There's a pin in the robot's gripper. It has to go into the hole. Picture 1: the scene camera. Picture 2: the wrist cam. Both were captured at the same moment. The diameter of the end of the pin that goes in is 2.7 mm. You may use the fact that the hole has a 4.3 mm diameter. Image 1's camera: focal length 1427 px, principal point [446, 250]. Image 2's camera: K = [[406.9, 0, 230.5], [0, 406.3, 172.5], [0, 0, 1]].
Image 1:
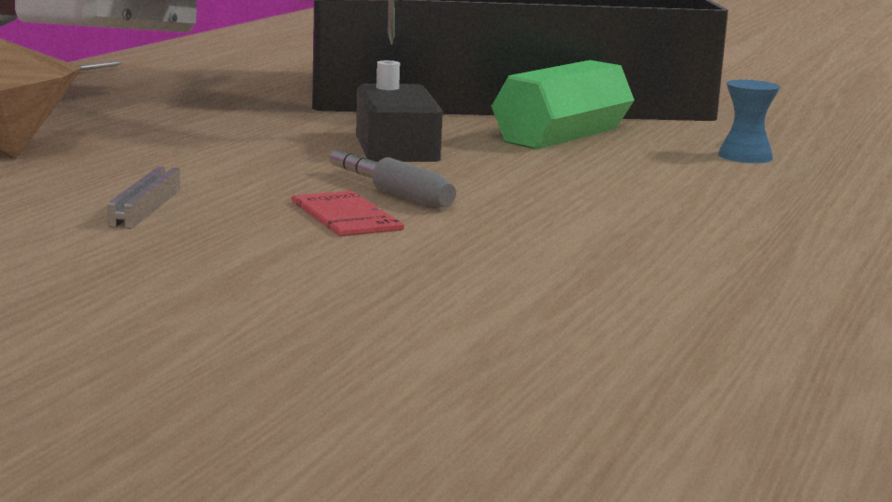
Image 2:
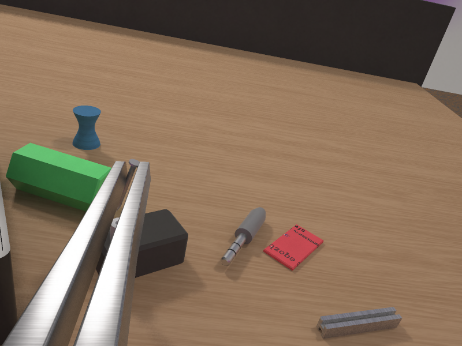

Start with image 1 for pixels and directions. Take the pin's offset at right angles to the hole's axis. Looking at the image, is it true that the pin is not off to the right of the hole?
No

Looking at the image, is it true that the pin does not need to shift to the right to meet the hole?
Yes

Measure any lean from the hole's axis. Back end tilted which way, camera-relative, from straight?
Toward the camera.

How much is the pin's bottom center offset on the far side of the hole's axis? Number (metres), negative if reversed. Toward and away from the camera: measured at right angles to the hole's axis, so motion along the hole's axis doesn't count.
+0.002

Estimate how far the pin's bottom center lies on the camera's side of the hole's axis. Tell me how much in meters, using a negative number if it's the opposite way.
-0.002

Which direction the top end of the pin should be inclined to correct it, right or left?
It should be inclined to the right.

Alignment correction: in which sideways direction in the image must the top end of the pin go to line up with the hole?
Right
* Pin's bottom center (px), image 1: [391, 44]
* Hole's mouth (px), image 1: [388, 62]
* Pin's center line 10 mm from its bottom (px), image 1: [391, 21]
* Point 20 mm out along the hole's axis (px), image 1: [390, 13]
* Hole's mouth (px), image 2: [119, 222]
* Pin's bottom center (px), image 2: [116, 211]
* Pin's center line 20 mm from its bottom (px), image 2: [128, 180]
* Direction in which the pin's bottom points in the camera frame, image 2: [-0.42, 0.82, 0.39]
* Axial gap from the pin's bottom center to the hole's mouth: 0.007 m
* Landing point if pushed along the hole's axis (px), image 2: [115, 222]
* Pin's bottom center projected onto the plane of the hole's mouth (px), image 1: [391, 61]
